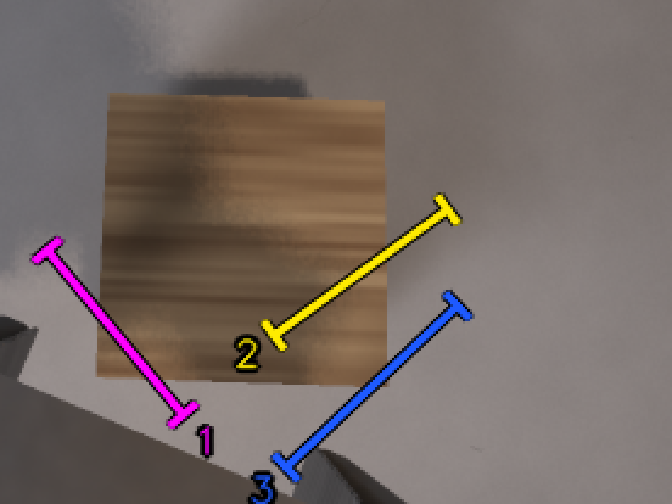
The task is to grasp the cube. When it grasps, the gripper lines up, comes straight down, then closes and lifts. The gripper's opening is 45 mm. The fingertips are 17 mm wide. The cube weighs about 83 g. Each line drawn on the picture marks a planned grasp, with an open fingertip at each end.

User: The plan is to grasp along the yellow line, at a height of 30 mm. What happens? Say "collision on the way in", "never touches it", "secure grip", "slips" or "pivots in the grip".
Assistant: collision on the way in
